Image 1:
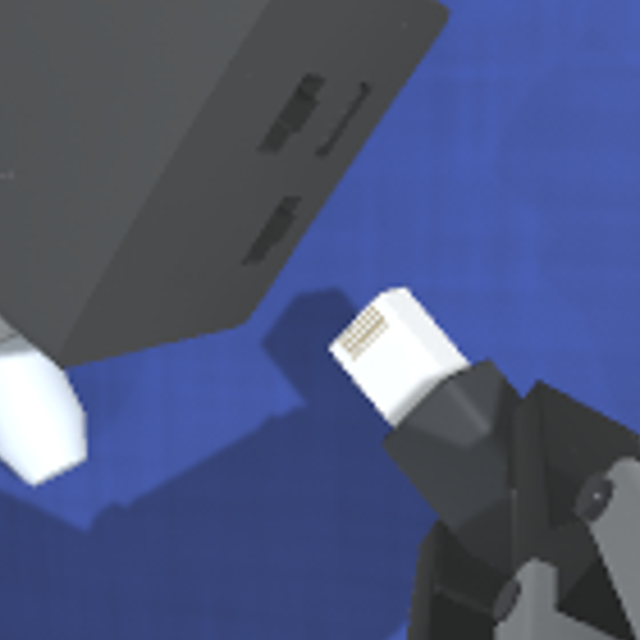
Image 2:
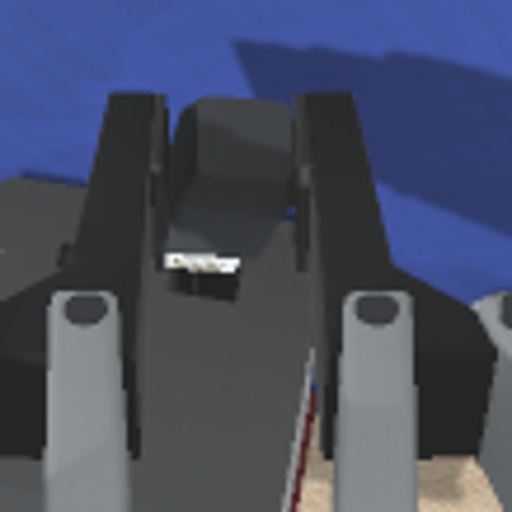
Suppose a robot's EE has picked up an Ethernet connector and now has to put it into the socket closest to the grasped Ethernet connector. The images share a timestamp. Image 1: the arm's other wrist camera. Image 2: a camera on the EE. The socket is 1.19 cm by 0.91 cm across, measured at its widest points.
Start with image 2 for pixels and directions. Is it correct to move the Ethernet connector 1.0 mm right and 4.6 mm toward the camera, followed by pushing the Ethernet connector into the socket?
Not yet. That move goes the wrong way. Swing the Ethernet connector's tail end 10.3 degrees left and 6.2 degrees away from the camera, pivoting on its tip. Turn it 10.5 degrees clockwise, as seen from its tail end. Move the Ethernet connector 1.0 mm right and 4.6 mm away from the camera. Then guide it straight in.
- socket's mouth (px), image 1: (272, 230)
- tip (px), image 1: (365, 316)
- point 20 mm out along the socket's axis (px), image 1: (378, 312)
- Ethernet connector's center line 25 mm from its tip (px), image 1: (481, 456)
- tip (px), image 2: (196, 249)
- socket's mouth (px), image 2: (204, 278)
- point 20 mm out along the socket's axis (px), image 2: (201, 223)
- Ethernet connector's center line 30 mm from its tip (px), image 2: (231, 169)
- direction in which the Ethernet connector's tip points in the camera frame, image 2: [-0.18, 0.40, 0.90]
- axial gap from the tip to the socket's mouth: 20.0 mm
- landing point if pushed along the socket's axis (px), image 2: (199, 304)
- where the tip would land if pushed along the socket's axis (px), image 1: (257, 231)
